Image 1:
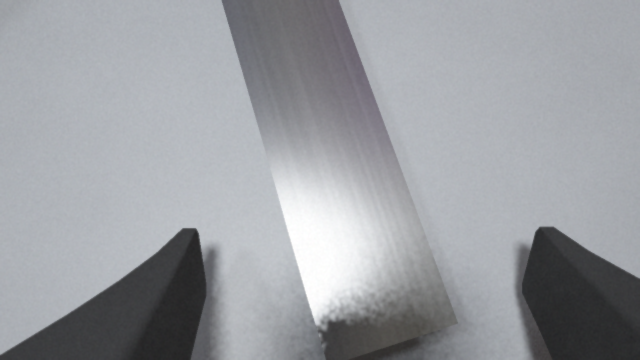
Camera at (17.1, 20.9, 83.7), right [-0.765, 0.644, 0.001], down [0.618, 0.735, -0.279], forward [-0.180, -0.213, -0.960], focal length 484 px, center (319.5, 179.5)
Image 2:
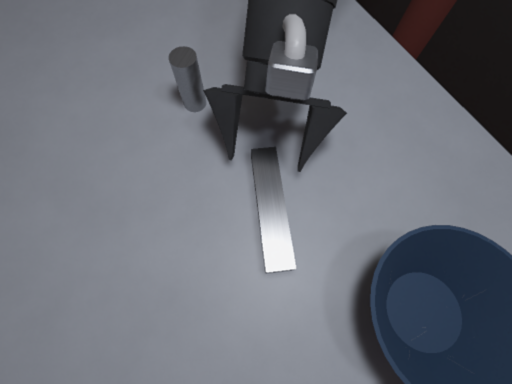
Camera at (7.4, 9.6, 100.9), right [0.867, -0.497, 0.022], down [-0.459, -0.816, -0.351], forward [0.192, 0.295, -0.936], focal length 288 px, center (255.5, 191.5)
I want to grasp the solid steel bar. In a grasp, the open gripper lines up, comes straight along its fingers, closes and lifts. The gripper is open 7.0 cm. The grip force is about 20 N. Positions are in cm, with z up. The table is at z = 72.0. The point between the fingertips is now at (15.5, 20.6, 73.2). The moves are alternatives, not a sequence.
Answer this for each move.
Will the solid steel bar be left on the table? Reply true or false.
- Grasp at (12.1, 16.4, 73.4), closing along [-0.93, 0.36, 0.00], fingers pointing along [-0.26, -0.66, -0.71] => false
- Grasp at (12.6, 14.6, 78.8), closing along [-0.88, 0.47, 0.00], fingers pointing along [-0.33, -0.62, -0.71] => true
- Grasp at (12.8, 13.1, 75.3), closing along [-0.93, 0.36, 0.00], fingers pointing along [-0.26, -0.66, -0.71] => true
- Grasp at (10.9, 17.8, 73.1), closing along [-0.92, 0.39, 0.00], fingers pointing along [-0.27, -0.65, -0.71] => true
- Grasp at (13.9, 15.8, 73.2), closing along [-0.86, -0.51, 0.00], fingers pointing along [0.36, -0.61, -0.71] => true
